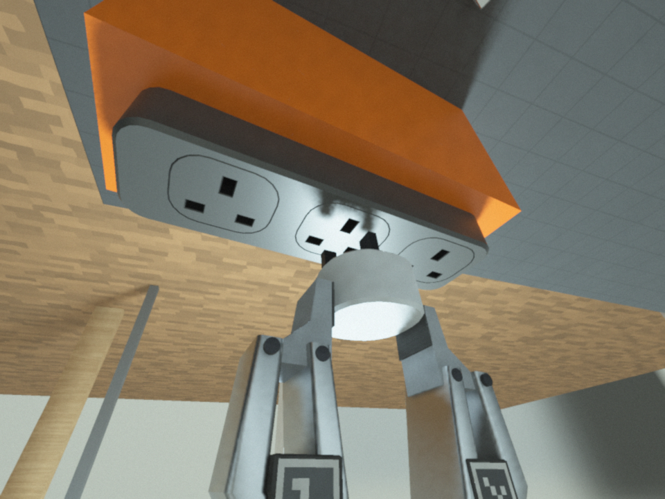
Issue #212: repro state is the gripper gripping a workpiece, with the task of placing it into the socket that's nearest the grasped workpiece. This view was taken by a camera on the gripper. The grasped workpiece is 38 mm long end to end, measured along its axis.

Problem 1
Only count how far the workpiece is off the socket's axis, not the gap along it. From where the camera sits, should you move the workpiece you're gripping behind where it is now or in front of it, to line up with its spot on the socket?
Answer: Behind
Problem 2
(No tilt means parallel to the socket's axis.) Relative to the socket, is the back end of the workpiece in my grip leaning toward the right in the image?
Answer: Yes
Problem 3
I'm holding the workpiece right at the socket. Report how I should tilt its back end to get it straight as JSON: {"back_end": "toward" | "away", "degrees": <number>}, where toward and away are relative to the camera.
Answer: {"back_end": "toward", "degrees": 2}
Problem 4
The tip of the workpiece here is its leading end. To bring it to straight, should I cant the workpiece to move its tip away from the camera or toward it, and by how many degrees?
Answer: Tip away from the camera, 2°
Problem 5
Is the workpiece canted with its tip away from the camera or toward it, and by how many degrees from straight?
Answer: Tip toward the camera, 2°
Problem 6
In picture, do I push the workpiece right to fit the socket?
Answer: No
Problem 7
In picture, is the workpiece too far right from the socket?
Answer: Yes
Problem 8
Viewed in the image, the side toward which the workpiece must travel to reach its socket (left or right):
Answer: Left
